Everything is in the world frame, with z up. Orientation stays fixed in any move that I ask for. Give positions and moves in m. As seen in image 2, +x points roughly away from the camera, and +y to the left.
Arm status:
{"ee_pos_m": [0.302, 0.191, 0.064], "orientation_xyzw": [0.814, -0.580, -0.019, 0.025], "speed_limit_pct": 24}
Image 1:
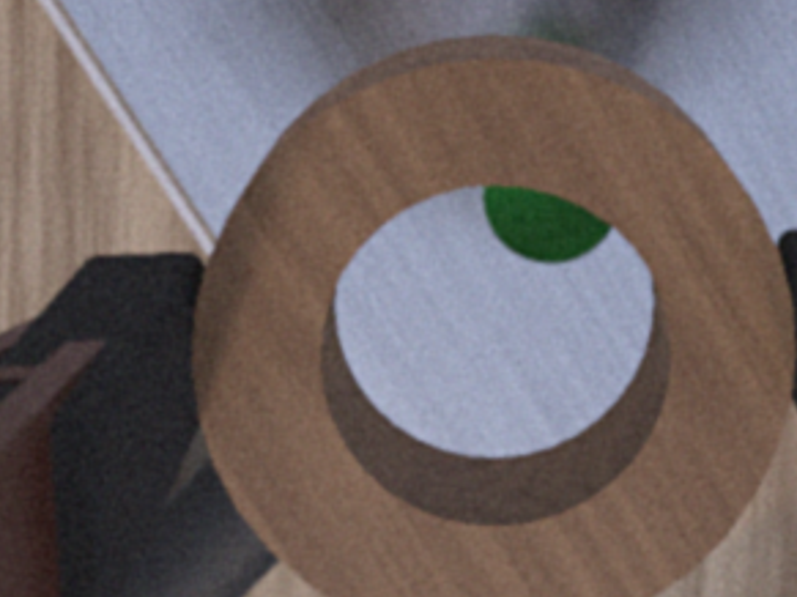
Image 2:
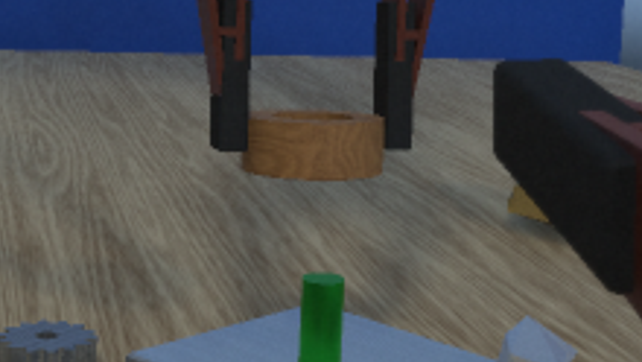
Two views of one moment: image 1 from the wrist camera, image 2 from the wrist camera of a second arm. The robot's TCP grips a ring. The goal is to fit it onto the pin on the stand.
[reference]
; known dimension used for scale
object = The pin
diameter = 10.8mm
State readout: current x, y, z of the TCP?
[0.302, 0.191, 0.064]
